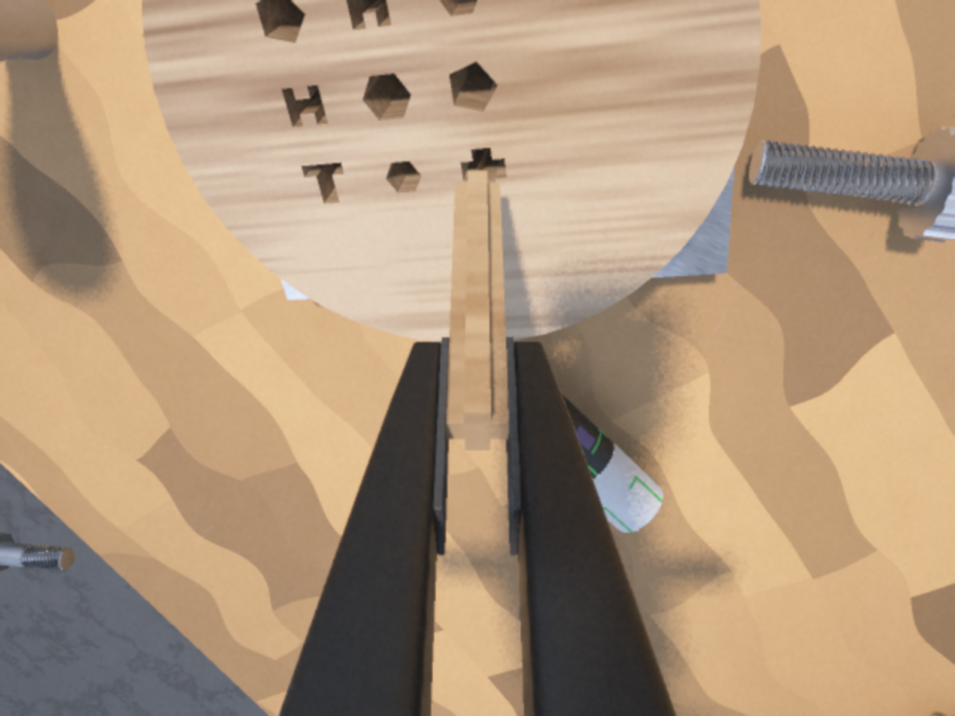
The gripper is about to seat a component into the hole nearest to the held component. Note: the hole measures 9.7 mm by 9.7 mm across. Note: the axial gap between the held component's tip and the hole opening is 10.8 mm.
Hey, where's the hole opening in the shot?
(483, 169)
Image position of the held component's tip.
(477, 190)
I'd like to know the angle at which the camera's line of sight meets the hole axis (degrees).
23 degrees
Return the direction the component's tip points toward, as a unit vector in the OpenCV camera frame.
[0.00, -0.73, 0.68]
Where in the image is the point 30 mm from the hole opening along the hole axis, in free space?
(465, 233)
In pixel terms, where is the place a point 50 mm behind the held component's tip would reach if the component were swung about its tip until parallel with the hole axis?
(438, 327)
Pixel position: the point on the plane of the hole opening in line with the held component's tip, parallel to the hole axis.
(483, 169)
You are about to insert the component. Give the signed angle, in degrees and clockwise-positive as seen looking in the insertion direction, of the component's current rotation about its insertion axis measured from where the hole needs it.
+9°
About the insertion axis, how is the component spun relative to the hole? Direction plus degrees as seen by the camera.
CW 9°
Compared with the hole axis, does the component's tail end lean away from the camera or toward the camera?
Away
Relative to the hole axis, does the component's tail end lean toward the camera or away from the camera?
Away
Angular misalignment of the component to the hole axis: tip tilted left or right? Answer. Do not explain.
Left
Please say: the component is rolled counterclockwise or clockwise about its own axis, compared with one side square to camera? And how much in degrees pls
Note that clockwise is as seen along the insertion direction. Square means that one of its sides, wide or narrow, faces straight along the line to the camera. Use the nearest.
0 degrees
